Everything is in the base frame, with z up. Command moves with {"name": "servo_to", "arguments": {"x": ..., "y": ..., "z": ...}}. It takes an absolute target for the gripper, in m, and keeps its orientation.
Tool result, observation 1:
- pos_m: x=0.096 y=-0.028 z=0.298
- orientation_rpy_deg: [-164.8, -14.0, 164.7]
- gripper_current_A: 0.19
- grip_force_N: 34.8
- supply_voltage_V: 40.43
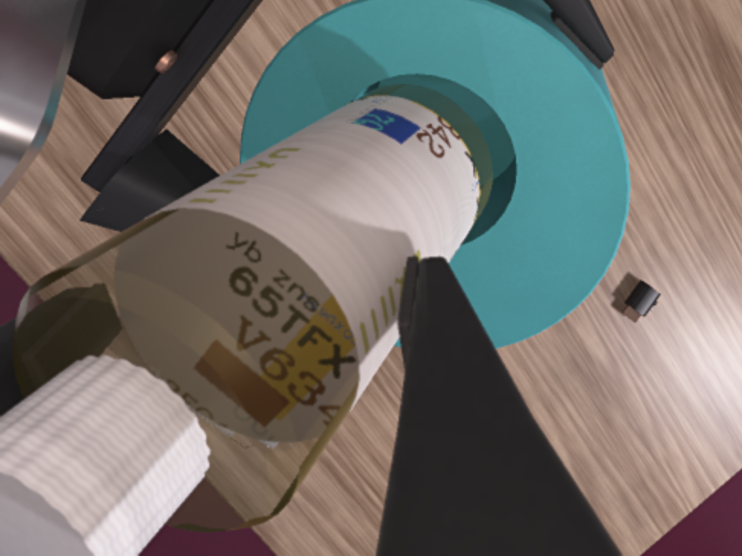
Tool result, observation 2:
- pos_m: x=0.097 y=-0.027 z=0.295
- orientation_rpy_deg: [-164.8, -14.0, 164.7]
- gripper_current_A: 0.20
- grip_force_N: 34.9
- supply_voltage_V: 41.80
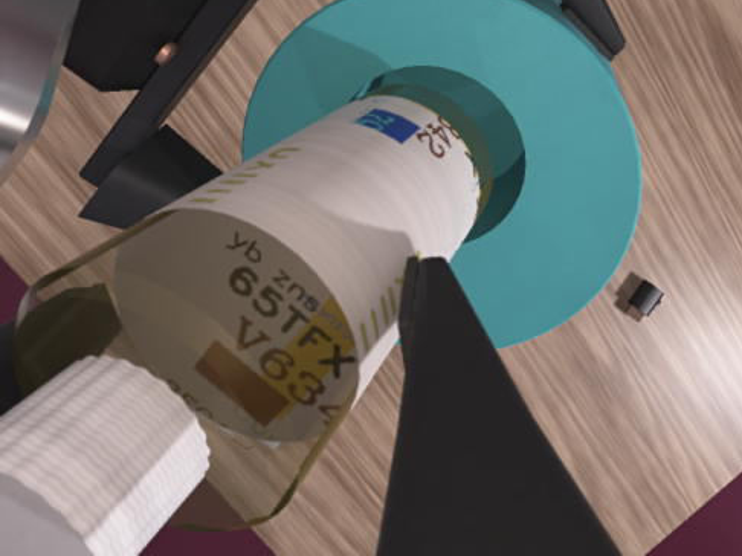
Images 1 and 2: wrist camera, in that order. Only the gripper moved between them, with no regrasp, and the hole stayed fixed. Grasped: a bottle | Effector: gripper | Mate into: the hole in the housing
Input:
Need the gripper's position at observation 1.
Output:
x=0.096 y=-0.028 z=0.298
